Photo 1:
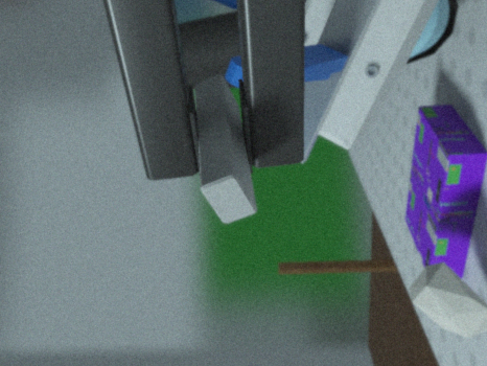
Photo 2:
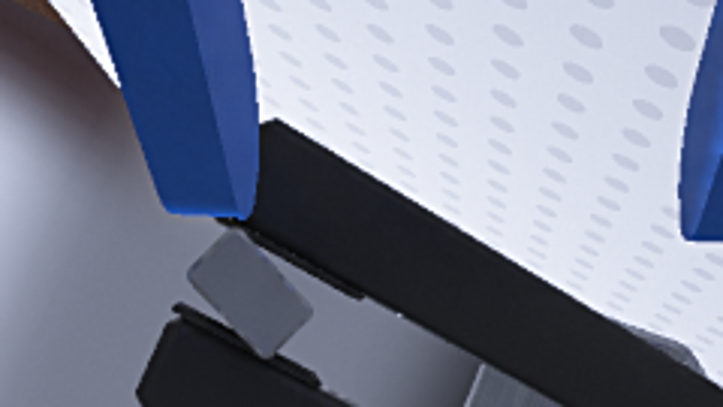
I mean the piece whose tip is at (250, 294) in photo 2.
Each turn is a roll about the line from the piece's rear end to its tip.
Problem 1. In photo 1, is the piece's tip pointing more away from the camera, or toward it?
away
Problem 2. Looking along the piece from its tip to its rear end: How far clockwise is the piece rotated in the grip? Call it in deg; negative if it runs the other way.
19
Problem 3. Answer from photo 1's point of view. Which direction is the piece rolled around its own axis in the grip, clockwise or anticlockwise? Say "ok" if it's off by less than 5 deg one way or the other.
anticlockwise
